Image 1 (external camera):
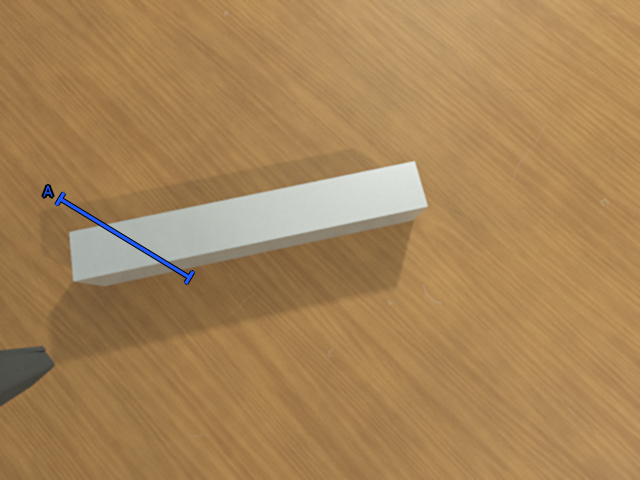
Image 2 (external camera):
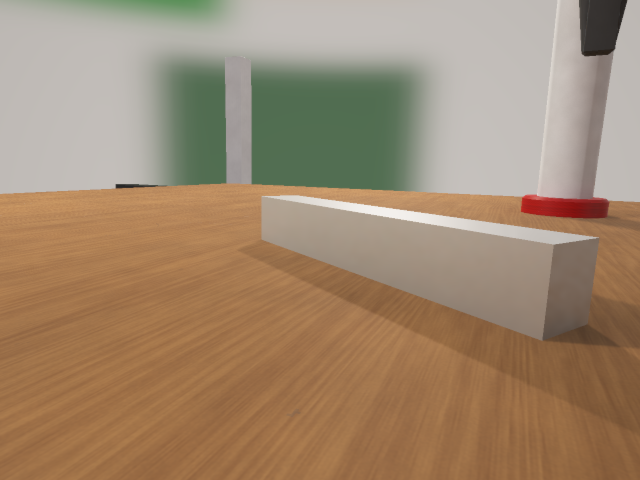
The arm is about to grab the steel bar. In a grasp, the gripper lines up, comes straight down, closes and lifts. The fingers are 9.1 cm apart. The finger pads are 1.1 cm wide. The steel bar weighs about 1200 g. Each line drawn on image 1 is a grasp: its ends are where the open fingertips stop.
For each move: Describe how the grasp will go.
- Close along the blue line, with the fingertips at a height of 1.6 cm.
It swings in the fingers, since they grip too far from its center of mass.
